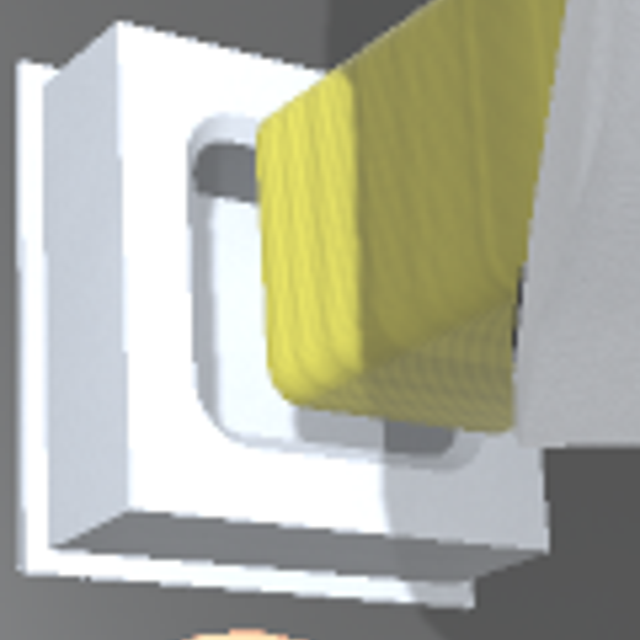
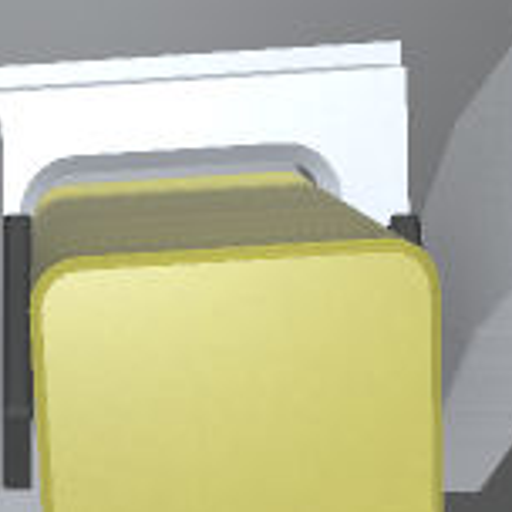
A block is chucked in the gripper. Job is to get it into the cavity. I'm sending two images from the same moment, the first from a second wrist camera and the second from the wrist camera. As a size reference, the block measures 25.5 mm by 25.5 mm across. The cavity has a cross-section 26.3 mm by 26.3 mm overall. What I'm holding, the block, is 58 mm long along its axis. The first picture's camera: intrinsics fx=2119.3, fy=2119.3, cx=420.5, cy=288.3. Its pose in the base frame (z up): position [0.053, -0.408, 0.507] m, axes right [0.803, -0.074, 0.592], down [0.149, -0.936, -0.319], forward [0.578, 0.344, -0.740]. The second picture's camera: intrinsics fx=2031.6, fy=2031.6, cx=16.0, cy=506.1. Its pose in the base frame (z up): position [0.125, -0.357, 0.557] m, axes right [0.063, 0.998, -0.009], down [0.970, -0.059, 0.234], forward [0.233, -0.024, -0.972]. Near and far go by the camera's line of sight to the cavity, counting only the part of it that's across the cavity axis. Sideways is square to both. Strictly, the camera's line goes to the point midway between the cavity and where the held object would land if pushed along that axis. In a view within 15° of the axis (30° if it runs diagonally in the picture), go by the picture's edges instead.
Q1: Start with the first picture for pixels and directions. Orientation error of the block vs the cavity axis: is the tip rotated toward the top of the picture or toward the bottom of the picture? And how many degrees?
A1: 0°

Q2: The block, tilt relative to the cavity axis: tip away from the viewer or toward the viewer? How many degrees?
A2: 0°

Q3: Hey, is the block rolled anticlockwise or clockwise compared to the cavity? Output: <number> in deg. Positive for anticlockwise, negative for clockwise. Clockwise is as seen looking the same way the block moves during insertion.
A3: 0

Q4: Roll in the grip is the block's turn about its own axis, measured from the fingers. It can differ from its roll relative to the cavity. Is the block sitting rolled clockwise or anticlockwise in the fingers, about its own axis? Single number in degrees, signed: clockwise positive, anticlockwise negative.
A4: -4

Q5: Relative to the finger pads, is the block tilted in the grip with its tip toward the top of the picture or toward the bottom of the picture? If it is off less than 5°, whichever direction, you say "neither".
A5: neither

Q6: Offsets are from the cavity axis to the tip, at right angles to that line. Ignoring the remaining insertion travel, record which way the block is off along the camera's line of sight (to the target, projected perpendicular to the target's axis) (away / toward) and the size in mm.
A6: Toward, 1 mm

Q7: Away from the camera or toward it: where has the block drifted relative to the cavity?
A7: Toward it

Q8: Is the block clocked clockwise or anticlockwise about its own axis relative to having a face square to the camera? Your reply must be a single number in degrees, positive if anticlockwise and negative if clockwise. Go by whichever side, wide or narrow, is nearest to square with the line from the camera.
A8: -32
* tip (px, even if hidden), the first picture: (385, 278)
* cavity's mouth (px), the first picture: (339, 293)
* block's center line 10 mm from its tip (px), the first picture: (457, 237)
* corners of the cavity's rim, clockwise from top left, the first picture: (202, 125), (449, 180), (472, 456), (214, 422)
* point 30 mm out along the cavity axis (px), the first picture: (563, 167)
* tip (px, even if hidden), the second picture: (179, 319)
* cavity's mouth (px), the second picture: (185, 310)
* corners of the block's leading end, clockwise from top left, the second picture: (39, 194), (308, 177), (316, 441), (55, 456)
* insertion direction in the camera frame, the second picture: [0.01, -0.23, 0.97]
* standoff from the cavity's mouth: 7 mm
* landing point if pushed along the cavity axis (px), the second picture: (174, 308)
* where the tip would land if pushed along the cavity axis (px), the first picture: (338, 303)
